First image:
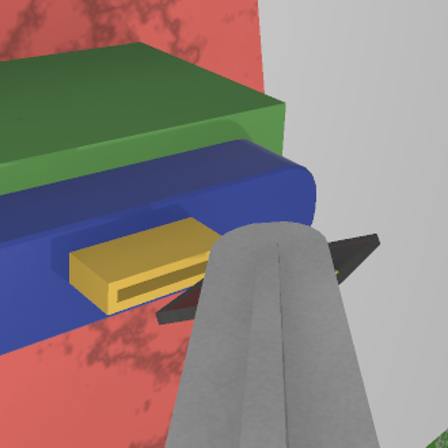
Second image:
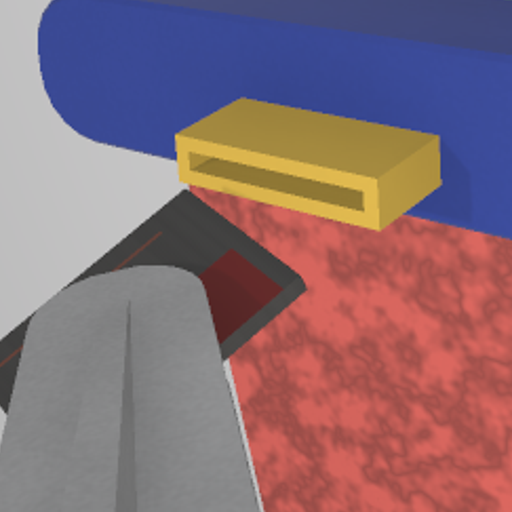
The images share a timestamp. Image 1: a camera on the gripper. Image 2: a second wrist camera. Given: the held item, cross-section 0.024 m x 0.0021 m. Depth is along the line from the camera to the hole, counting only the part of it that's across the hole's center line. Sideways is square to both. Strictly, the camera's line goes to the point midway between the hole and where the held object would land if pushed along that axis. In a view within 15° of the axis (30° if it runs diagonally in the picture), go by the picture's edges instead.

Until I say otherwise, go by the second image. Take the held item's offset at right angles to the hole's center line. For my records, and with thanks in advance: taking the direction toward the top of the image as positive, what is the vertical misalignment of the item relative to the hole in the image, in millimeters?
-3 mm
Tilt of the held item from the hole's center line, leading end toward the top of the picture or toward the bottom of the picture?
Up
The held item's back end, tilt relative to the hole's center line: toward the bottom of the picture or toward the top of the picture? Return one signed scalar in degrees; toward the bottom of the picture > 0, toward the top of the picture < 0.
6.5
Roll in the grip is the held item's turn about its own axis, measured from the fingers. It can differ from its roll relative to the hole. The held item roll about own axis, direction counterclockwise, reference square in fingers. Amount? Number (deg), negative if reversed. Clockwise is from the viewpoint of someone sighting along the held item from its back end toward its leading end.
-8.0
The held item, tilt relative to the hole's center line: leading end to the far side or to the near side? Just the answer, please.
Near side
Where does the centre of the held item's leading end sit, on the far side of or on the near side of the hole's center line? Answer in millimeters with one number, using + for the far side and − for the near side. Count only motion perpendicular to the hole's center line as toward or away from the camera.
-1
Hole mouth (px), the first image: (173, 277)
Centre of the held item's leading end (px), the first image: (193, 291)
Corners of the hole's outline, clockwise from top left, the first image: (117, 290), (225, 254), (224, 265), (117, 302)
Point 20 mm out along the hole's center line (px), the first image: (241, 326)
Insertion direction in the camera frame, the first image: [-0.64, -0.23, 0.73]
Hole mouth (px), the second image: (272, 180)
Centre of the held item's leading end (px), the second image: (243, 234)
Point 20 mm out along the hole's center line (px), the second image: (164, 249)
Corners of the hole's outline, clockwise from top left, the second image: (188, 151), (363, 191), (364, 212), (190, 170)
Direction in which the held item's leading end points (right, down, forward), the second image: [0.77, -0.59, 0.23]
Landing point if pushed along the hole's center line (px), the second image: (291, 202)
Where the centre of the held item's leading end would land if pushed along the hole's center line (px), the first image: (162, 269)
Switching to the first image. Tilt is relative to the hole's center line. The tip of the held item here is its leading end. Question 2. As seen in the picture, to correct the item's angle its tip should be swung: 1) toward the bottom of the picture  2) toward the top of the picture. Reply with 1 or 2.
2
